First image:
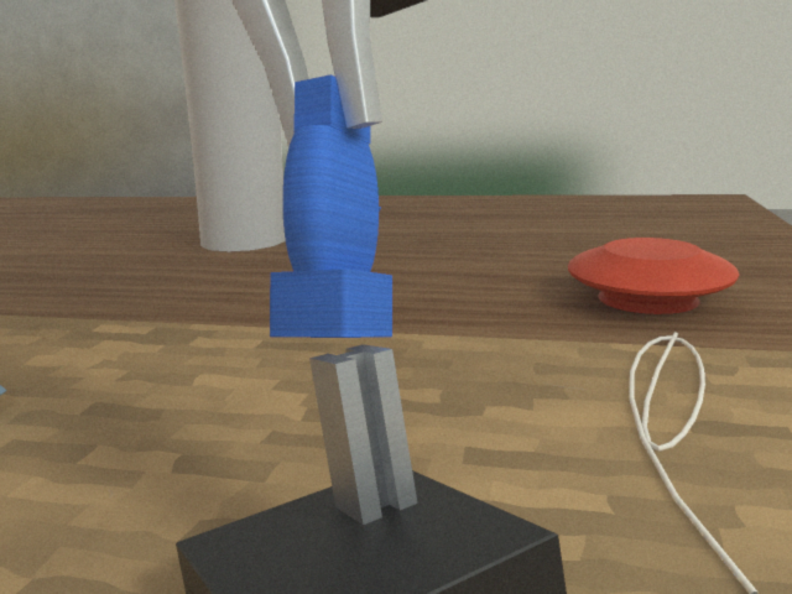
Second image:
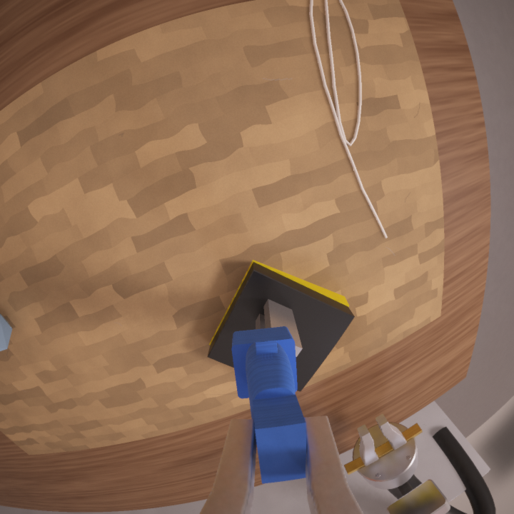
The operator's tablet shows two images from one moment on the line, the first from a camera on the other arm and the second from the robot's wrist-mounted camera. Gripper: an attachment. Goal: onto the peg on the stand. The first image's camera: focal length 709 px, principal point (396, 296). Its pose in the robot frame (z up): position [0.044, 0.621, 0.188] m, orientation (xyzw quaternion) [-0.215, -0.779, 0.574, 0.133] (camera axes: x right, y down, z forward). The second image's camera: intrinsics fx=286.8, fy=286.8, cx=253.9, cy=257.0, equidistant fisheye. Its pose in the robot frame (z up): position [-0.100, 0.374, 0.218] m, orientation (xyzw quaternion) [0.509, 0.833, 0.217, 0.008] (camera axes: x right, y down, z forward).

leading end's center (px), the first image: (332, 337)
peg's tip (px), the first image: (350, 353)
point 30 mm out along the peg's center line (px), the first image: (331, 246)
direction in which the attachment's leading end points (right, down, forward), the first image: [0.00, 1.00, -0.05]
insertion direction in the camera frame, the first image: [0.16, 0.98, 0.11]
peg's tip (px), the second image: (279, 355)
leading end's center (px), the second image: (262, 354)
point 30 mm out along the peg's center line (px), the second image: (284, 395)
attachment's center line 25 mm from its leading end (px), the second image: (267, 377)
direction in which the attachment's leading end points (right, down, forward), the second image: [-0.05, -0.06, 1.00]
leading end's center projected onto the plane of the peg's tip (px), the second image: (262, 349)
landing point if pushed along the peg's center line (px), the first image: (334, 351)

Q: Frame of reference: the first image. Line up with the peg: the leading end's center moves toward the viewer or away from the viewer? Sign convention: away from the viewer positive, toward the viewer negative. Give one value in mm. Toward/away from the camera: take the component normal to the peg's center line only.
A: -8.4

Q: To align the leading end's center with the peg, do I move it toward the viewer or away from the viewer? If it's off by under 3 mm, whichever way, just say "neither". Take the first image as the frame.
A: toward

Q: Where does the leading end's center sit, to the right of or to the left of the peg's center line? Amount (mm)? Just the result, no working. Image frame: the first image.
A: left, 4.1 mm

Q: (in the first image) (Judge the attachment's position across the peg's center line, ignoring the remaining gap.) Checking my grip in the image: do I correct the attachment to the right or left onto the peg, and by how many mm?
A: Right, 4.1 mm

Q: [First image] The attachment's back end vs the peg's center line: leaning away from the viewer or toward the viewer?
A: away

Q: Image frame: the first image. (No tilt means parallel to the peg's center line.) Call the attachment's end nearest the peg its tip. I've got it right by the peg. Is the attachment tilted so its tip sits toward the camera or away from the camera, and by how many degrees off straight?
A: Tip toward the camera, 8°

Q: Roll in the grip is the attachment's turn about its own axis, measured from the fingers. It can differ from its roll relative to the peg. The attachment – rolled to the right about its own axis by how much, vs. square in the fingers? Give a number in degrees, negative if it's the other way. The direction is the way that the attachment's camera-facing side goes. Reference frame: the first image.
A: 2

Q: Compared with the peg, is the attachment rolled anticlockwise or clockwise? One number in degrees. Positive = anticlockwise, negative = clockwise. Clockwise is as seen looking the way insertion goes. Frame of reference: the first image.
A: 32

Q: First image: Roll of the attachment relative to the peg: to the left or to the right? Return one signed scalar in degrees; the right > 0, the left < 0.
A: 32

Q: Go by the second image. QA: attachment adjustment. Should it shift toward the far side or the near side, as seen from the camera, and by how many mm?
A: Far side, 4.7 mm
